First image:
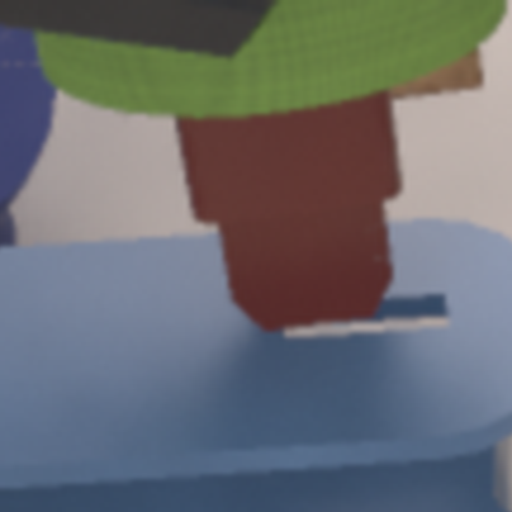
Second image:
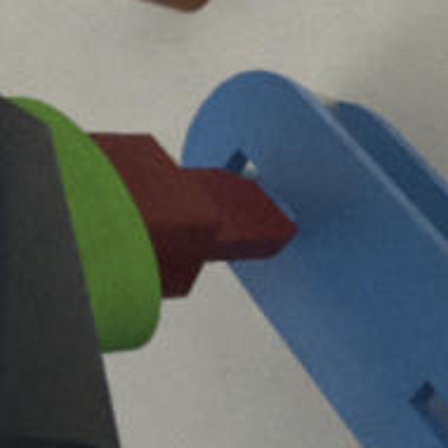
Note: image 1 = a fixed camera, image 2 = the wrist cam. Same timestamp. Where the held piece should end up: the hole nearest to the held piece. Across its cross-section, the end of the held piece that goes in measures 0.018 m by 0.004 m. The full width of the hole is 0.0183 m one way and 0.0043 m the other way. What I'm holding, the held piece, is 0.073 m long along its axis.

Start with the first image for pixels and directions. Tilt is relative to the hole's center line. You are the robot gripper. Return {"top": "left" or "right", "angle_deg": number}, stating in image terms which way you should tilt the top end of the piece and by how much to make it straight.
{"top": "right", "angle_deg": 2}
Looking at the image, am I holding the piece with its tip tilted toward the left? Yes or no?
No
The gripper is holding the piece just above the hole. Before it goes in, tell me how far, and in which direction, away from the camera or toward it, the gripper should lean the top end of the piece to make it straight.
13 degrees, toward the camera
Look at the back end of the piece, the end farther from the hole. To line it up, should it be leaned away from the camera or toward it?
Toward it
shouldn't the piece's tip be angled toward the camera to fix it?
no
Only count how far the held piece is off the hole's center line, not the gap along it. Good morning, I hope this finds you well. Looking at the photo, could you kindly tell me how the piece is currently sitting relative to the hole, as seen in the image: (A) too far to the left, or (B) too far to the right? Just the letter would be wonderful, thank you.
A
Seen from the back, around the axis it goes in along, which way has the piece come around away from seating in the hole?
Counterclockwise
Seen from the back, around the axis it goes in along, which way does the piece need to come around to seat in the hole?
Clockwise
